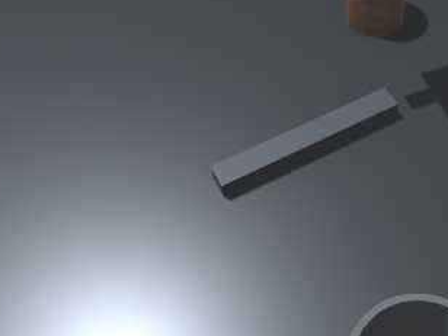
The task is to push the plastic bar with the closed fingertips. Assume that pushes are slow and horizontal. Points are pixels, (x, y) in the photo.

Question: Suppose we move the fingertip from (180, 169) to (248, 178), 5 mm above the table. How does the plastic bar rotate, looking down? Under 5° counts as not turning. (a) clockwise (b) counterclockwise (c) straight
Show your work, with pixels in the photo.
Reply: In the photo, it goes mostly right.
The center of mass is at (307, 140).
The push's line passes below the center of mass.
Pushing right, below the center of mass, turns it counterclockwise.
Answer: b
